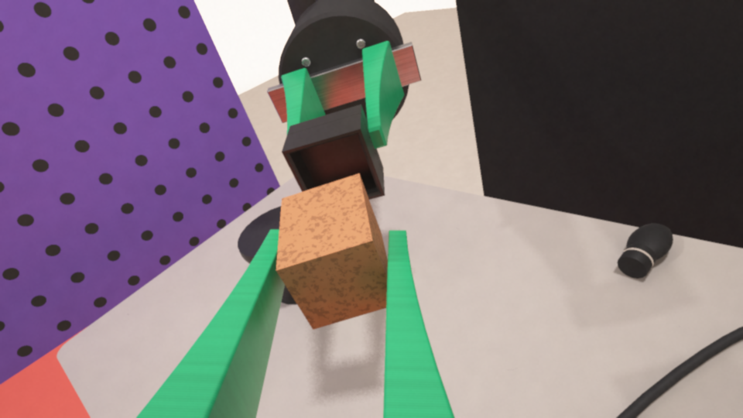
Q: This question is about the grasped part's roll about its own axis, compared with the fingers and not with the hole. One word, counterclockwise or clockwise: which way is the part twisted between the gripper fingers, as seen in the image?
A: counterclockwise
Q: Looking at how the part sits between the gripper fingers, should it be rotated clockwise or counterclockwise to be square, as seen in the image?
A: Clockwise
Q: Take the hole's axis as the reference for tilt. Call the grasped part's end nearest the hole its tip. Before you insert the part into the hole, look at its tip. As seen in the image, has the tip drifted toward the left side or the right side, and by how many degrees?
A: The left side, 7 degrees
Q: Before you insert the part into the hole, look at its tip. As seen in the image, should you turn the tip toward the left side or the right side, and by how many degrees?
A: The right side, 7 degrees
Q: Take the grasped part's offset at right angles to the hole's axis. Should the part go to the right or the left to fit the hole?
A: It should go to the left.
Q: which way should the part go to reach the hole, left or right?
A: left
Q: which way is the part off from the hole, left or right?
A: right
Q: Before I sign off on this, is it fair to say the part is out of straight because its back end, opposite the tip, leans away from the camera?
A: No
